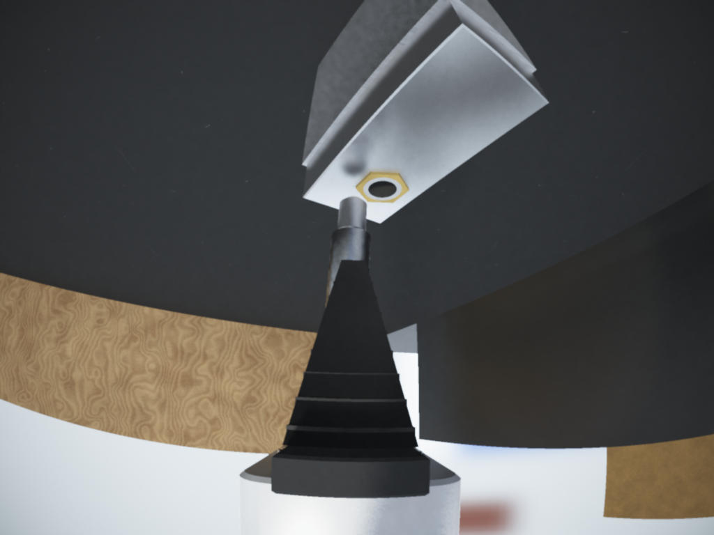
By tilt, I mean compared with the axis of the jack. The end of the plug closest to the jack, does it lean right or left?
It leans right.
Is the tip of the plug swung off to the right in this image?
Yes.
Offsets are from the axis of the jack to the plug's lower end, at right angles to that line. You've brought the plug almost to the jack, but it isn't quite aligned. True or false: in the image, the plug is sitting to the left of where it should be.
True
